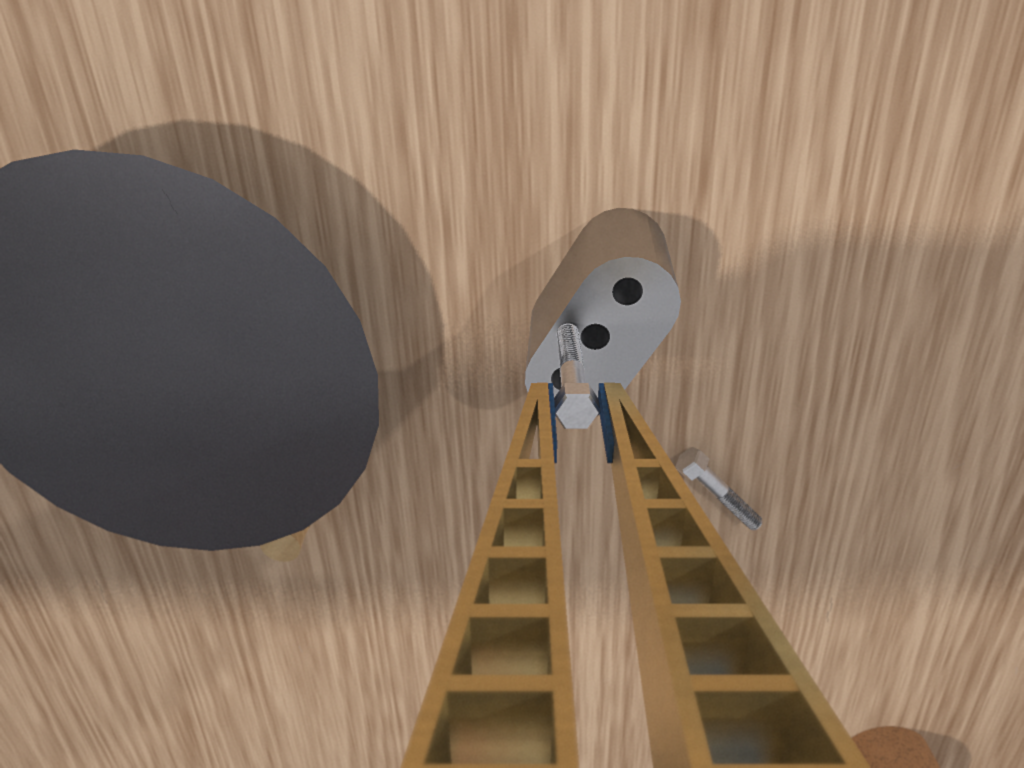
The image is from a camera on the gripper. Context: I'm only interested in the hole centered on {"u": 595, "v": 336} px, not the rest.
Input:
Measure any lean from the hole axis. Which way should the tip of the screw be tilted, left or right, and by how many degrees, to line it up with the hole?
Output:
Right, 4 degrees

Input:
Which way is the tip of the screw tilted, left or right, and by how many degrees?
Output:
Left, 4 degrees

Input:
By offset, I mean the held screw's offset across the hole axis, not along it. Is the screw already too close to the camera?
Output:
Yes

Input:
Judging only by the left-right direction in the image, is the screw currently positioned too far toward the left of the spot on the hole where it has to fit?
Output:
Yes

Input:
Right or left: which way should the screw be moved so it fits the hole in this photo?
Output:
right

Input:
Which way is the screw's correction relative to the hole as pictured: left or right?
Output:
Right
